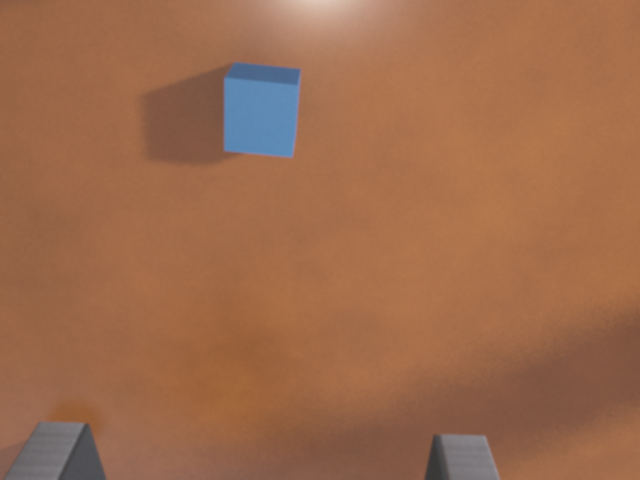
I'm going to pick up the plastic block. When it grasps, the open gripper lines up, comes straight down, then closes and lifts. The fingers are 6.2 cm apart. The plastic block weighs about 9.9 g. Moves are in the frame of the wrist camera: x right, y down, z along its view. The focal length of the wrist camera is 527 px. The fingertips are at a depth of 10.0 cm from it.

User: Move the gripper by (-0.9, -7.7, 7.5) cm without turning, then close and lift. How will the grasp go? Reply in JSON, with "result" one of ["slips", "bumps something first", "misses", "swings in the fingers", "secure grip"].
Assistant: {"result": "secure grip"}
